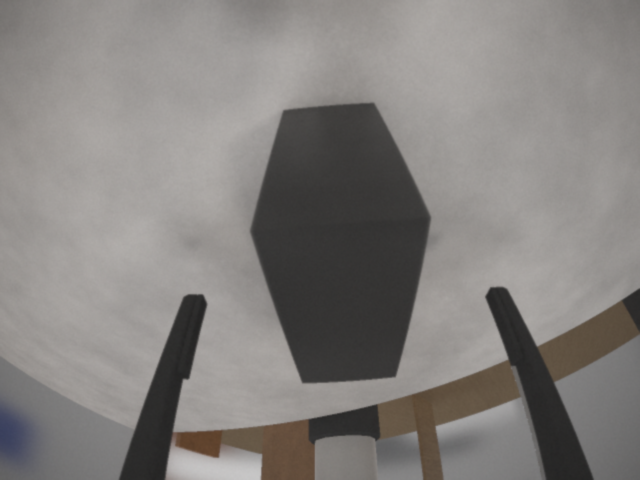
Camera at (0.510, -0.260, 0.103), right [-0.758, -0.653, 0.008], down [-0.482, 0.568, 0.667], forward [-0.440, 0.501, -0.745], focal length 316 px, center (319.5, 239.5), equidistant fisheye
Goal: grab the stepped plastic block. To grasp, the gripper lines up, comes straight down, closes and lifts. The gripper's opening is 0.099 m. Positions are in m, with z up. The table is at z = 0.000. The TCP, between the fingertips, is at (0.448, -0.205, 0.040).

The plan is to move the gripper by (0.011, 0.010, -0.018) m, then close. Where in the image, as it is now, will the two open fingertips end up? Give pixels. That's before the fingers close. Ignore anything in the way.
(182, 261) and (438, 257)

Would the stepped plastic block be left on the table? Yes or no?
No

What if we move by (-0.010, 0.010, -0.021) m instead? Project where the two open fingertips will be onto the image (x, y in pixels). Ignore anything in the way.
(228, 278) and (460, 274)

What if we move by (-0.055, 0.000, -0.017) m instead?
(325, 318) and (516, 305)
